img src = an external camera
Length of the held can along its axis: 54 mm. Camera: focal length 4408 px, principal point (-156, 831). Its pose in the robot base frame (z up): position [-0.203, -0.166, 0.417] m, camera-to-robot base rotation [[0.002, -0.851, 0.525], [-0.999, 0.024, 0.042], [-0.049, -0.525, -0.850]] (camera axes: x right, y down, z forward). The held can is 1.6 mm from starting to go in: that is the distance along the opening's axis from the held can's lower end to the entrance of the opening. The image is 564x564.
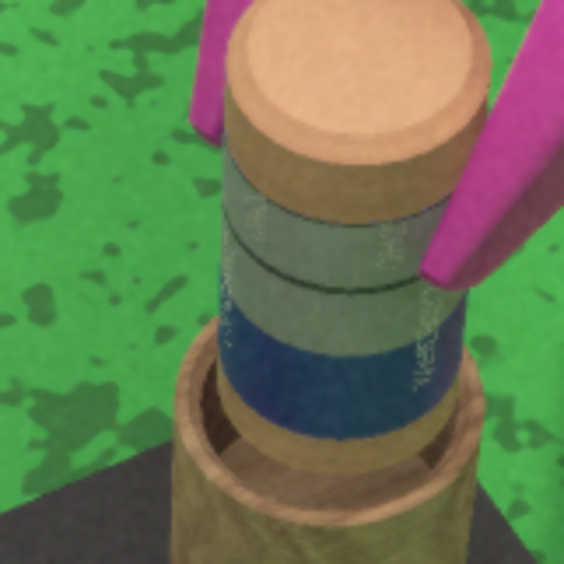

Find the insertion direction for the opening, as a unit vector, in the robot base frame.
[0.00, 0.00, -1.00]

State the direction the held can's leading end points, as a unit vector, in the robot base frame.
[0.00, -0.01, -1.00]

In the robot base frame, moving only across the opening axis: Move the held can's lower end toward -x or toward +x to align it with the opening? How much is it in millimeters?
0.0 mm

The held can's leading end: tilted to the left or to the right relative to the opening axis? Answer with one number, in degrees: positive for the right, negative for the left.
0

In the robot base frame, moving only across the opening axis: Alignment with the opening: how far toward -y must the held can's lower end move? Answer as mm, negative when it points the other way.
-0.7

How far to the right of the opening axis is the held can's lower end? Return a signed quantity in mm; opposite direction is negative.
0.7

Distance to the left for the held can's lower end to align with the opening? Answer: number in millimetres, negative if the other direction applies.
0.7

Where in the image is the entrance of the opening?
(329, 398)

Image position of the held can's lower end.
(337, 388)

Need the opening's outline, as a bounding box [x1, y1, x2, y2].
[201, 297, 457, 501]

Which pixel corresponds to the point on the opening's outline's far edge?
(336, 297)

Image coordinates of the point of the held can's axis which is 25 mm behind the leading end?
(346, 238)

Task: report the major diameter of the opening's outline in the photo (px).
257

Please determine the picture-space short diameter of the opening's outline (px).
203

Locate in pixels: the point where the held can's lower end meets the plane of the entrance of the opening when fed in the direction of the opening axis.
(336, 398)
